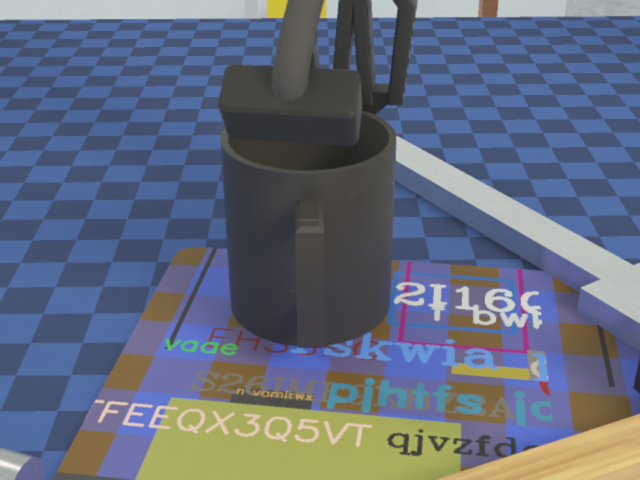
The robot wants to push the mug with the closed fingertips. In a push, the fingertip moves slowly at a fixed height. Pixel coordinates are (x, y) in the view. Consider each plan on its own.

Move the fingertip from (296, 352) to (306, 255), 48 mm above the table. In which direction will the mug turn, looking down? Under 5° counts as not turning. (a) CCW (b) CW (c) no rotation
c

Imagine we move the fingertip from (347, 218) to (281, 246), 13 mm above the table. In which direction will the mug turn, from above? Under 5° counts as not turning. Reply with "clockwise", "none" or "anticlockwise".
anticlockwise

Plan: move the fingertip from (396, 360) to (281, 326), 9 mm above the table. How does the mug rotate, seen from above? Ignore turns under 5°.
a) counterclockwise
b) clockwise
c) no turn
b

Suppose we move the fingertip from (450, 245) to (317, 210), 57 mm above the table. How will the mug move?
It slides along with almost no turn.
